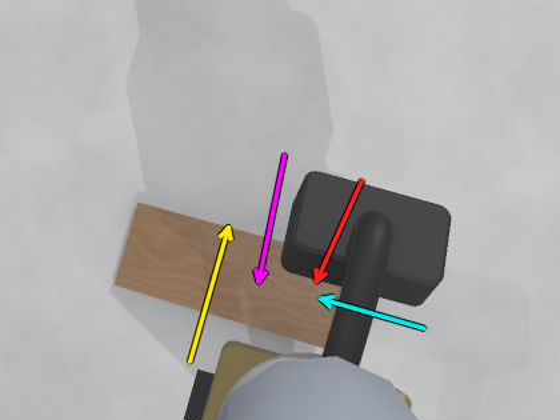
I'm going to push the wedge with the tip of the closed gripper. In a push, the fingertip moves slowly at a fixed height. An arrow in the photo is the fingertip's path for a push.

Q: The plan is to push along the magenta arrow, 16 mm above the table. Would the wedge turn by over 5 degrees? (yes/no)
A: no
